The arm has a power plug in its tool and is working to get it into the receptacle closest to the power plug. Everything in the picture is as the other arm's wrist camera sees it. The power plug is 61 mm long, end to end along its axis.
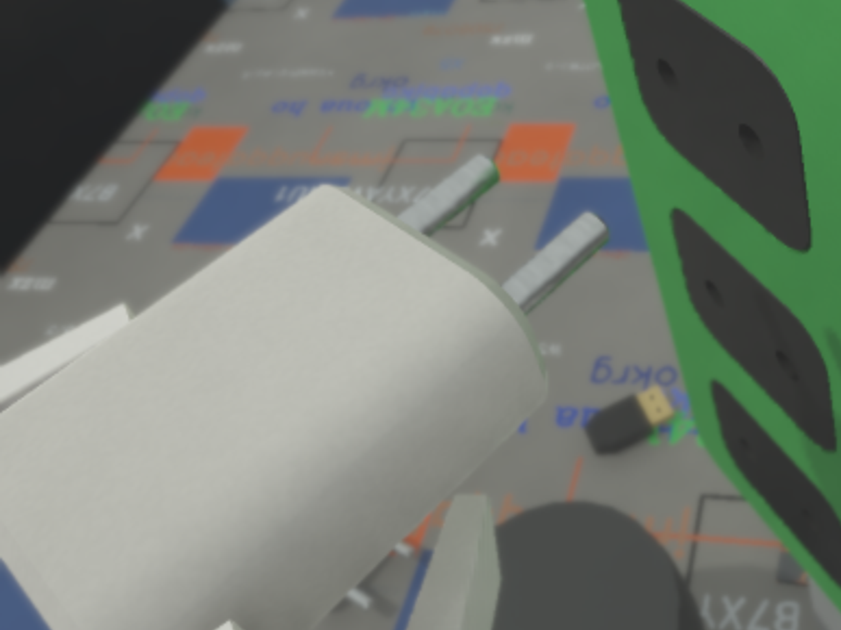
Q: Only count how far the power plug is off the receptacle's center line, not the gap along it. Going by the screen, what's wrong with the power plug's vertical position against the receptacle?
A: It's high
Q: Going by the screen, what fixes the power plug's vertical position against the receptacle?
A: Bring it lower
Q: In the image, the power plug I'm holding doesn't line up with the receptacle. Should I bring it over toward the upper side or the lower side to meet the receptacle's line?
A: lower
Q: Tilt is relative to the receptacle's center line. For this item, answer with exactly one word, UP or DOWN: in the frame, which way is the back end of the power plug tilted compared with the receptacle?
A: DOWN
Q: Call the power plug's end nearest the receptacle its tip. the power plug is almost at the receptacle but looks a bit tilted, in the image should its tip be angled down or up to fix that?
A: its tip should be angled down.
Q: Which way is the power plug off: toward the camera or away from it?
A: Toward the camera, 3.5 mm.
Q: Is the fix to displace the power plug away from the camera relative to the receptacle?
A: Yes
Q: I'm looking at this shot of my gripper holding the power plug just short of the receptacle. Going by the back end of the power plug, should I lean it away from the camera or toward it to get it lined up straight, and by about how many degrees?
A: Away from the camera, 12°
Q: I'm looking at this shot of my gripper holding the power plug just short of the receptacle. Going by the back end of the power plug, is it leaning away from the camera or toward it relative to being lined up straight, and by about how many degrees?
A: Toward the camera, 12°
